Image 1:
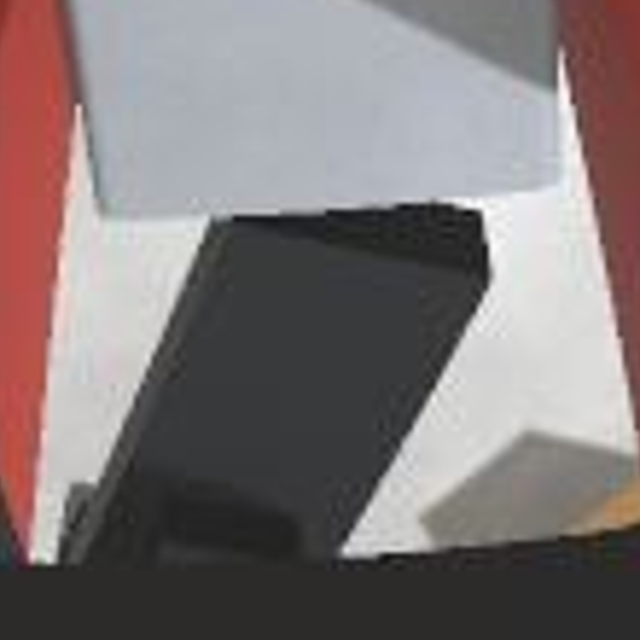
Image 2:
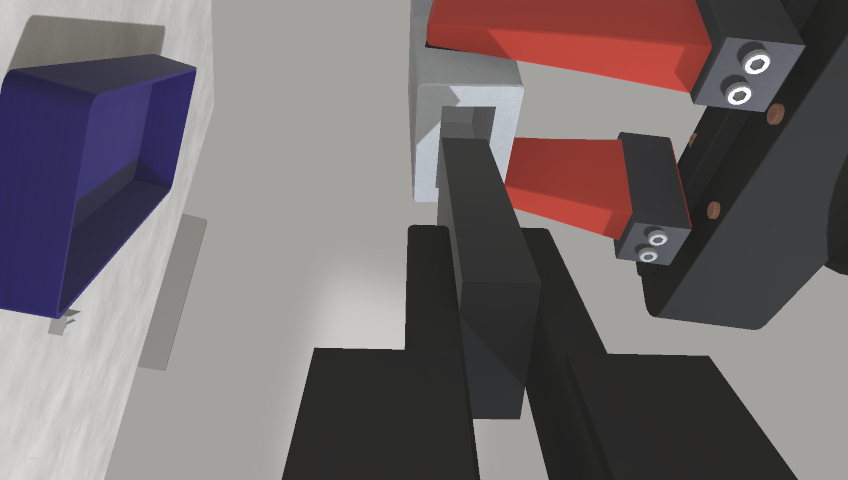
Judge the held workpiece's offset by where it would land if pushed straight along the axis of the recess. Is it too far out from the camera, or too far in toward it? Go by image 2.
Too far out from the camera, 2.4 mm.
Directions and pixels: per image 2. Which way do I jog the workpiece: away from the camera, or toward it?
toward
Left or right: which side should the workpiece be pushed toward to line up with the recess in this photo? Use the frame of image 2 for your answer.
right
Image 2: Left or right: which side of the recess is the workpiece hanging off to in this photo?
left
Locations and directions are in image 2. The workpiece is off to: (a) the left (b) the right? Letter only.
a
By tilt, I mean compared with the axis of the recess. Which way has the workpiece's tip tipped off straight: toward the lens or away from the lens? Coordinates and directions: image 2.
Away from the lens, by 22.7°.
